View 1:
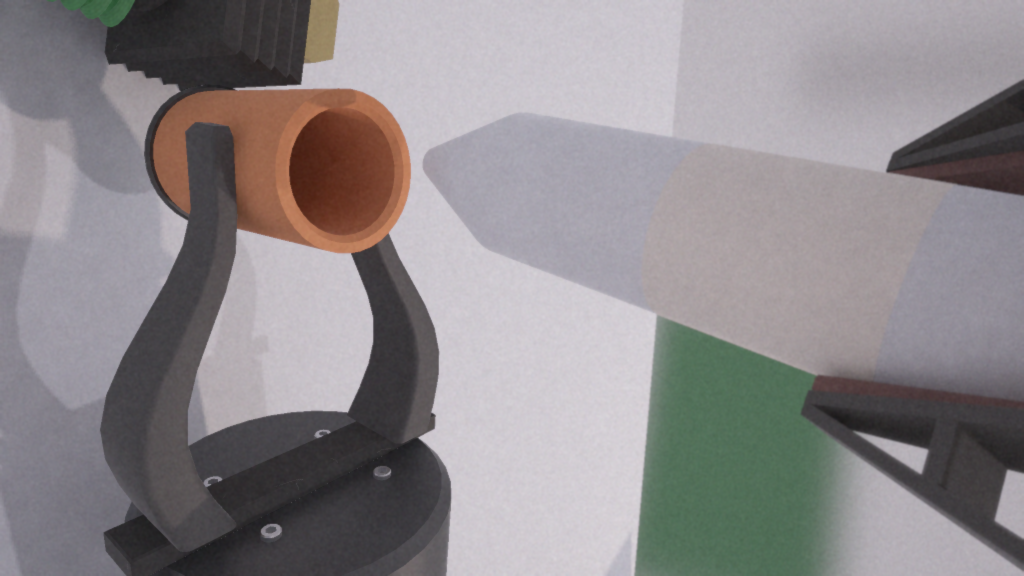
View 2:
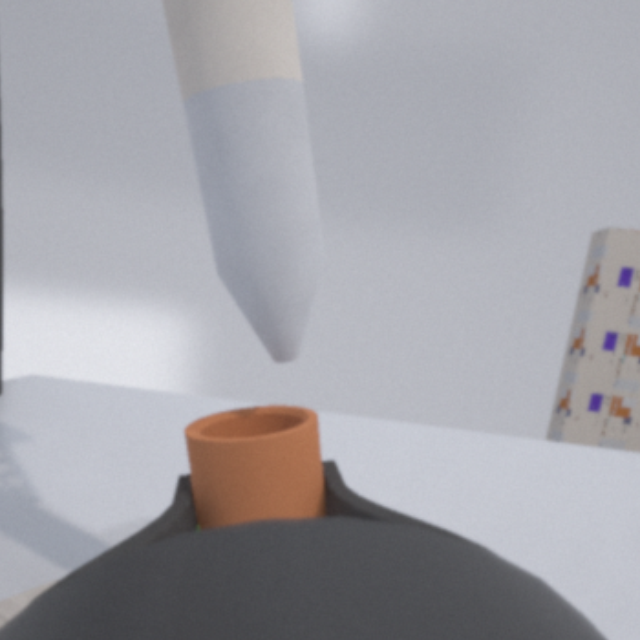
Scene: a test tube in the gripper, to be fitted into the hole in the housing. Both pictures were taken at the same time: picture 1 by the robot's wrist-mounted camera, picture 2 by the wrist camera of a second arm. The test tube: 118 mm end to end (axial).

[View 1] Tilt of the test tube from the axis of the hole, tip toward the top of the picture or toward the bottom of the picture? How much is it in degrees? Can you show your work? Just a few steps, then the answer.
Tip at (434, 162)
50 mm back along its center line: (640, 219)
If it were straight, that would be at (656, 182)
The difference has a component of 38.2 px toward the bottom of the picture
At about 6.45 px/mm, that's 38.2 / 6.45 = 5.9 mm
Its rear end leans asin(5.9 / 50) = 7° that way, so its tip points toward the top of the picture
Answer: 7° up
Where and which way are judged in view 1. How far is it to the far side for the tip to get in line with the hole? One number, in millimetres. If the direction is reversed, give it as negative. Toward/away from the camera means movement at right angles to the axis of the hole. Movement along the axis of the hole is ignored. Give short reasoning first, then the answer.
View 1: tip at (434, 162), hole at (350, 173)
View 2: tip at (286, 359), hole at (251, 421)
Let g be the gap along the axis, d the offset away from view 1's camera, and s the offset downward in view 1
s ≈ -3.9 mm
In view 1 it looks 16.7 mm out along the axis: 0.6 g + 0.8 d + 0.02 s = 16.7
In view 2 it looks 14.7 mm out along the axis: 0.97 g - 0.03 d - 0.24 s = 14.7
Solving: g = 14.5 mm, d = 10.1 mm
Answer: -10.1
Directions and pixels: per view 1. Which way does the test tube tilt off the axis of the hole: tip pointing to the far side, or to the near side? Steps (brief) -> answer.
If it were straight, the test tube would be seen about 44° from end-on
It's seen about 41° from end-on
Its rear end leans 44 - 41 = 3° to the near side, so its tip points to the far side
Answer: far side
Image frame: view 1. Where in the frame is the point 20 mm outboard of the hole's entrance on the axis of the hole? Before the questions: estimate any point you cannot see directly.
(415, 180)
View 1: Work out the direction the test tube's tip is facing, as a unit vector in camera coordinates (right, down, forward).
[-0.72, -0.30, 0.62]
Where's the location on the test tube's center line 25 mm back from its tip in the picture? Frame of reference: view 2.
(269, 257)
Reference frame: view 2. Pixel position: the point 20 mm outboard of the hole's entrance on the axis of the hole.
(242, 342)
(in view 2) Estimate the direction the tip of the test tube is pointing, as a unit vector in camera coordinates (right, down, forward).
[0.15, 0.92, 0.36]
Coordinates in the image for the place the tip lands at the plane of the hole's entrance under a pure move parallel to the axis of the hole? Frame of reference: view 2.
(291, 414)
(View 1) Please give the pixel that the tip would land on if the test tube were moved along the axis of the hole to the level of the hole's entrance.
(389, 158)
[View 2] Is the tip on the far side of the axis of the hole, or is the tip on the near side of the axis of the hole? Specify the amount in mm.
3.0 mm to the far side
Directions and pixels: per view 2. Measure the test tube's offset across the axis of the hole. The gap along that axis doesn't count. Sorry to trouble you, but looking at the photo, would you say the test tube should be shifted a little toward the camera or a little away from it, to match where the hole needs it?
toward
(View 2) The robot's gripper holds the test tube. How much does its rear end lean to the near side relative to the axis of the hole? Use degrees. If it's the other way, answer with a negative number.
7
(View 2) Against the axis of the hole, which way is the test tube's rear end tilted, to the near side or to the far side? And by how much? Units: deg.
7° to the near side
